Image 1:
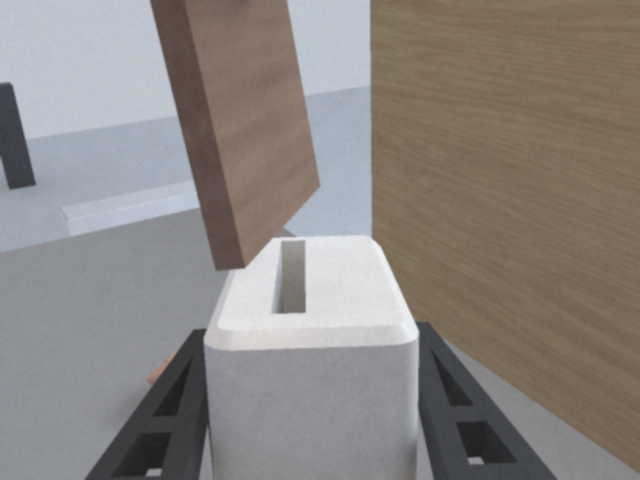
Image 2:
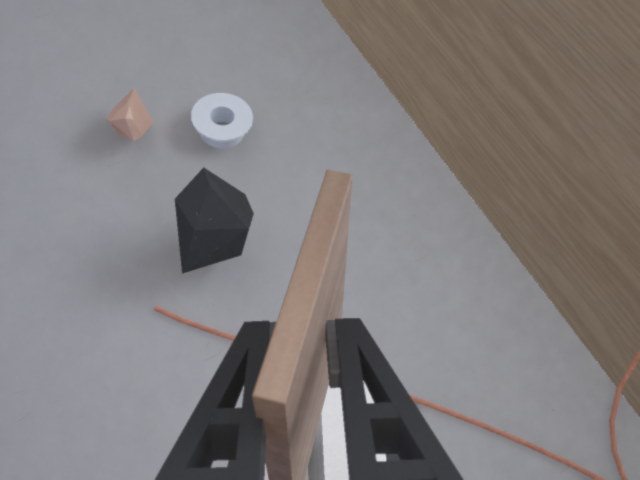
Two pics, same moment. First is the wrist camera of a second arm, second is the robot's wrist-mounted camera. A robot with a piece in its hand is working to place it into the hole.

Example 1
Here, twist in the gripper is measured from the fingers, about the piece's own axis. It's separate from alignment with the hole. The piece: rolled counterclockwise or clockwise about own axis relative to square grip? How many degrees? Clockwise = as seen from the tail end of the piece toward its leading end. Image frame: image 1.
Clockwise, 16°
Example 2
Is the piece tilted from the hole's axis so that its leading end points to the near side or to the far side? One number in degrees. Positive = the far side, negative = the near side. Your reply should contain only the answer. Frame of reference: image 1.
3
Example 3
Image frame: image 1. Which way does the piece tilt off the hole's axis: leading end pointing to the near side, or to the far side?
Far side
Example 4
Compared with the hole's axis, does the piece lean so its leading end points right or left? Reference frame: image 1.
Right
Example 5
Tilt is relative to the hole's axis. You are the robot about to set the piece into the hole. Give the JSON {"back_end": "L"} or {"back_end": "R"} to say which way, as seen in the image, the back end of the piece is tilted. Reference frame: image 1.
{"back_end": "L"}
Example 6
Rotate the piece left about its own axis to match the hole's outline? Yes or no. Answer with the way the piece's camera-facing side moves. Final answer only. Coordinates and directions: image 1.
No
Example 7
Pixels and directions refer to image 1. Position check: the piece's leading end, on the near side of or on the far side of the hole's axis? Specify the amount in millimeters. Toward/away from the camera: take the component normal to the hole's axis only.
Near side, 2.4 mm
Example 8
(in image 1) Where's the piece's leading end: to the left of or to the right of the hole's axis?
Left
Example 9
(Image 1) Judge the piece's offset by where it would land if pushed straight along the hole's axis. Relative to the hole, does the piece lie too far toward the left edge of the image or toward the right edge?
It lies too far toward the left edge.
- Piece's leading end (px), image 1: (277, 222)
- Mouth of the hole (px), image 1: (291, 270)
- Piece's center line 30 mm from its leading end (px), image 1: (241, 50)
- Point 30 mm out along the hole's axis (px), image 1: (285, 107)
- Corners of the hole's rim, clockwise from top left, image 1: (280, 240), (305, 240), (305, 313), (270, 314)
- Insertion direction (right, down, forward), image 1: [0.02, 0.97, 0.25]
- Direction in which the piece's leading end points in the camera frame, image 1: [0.17, 0.93, 0.31]
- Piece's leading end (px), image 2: (309, 418)
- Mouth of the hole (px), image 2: (312, 426)
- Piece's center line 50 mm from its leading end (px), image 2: (309, 319)
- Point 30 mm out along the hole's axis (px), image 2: (331, 370)
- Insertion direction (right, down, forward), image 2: [-0.16, 0.64, 0.75]
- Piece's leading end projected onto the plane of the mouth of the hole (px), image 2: (304, 435)
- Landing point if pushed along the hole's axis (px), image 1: (279, 274)
